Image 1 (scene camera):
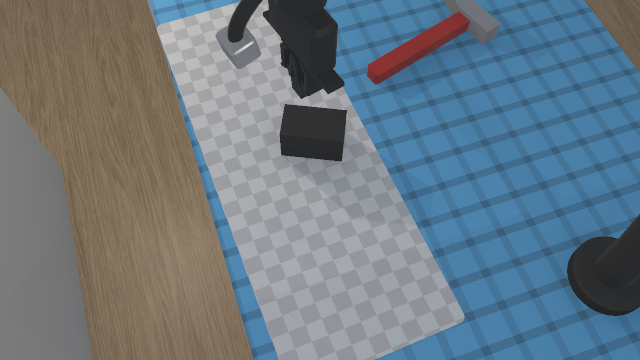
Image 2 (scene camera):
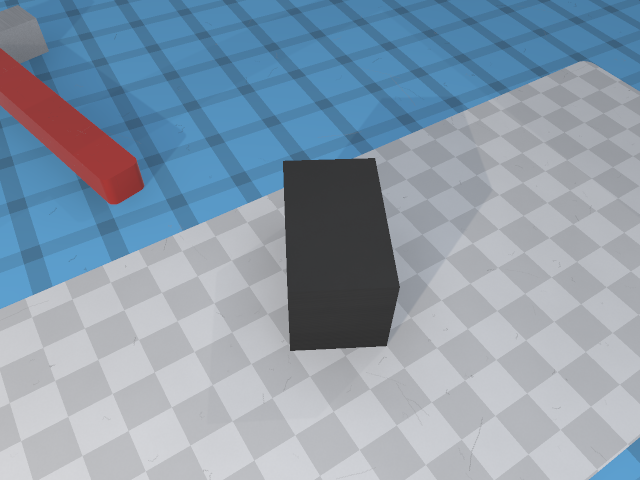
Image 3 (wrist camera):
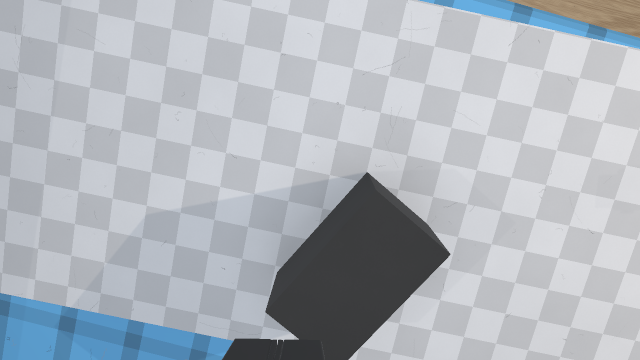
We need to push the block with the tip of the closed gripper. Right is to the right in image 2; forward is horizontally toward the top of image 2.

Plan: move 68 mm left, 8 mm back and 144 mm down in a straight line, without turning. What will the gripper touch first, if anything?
The block
